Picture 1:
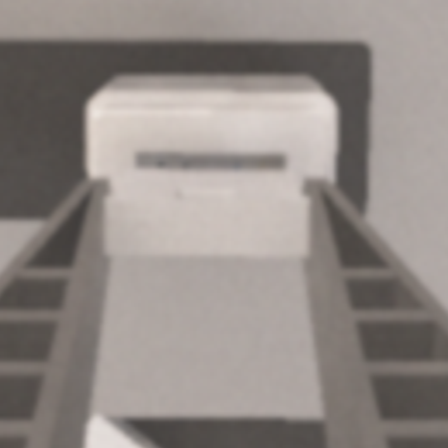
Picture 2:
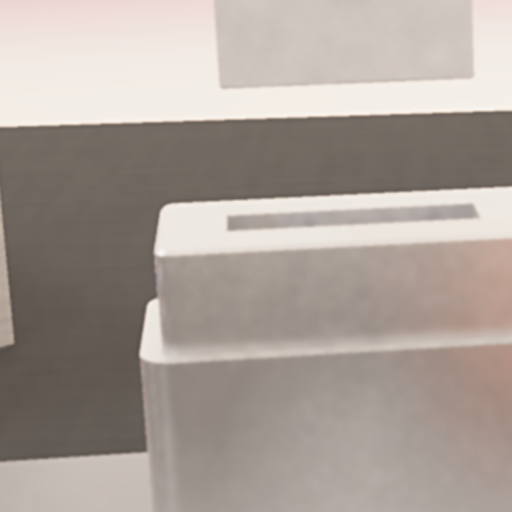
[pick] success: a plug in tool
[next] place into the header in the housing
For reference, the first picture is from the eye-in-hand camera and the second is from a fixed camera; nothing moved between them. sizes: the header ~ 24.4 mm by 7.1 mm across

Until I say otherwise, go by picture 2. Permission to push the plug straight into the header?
Yes. It's lined up and straight, so slide it straight in.
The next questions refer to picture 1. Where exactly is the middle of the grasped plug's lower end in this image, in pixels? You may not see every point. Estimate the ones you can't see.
(209, 192)
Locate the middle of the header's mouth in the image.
(210, 174)
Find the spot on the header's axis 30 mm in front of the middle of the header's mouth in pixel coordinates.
(207, 215)
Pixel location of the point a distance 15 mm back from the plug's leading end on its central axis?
(207, 214)
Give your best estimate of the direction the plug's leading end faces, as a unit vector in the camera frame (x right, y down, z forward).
[0.02, -0.20, 0.98]
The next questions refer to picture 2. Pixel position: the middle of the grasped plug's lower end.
(346, 78)
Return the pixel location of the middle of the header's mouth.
(352, 216)
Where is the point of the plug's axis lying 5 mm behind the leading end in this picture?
(343, 26)
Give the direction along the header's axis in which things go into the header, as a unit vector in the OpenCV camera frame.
[0.02, 0.96, 0.29]
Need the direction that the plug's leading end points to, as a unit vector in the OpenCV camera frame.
[0.02, 0.96, 0.29]
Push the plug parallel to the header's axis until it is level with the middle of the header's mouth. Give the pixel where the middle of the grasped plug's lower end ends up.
(352, 216)
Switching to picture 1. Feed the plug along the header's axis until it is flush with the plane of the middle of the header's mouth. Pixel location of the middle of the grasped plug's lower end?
(210, 175)
